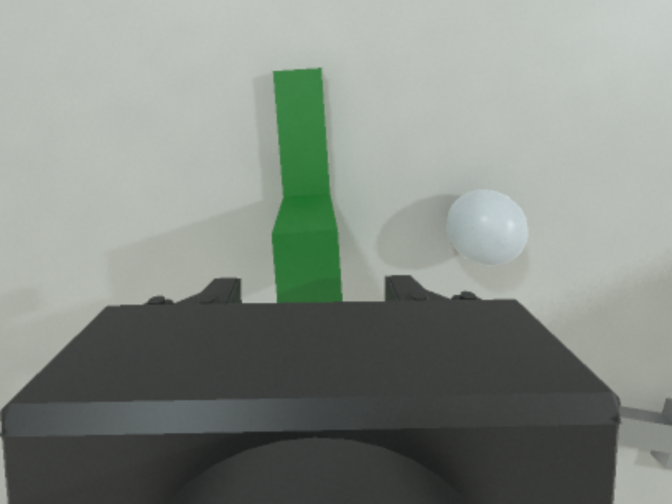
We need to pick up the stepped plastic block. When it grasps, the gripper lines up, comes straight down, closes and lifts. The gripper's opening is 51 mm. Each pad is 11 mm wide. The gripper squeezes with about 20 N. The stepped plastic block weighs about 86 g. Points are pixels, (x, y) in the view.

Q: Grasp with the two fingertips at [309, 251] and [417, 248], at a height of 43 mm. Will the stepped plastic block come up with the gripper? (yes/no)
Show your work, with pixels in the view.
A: Way in: a finger hits the stepped plastic block at [307, 290].
Answer: no
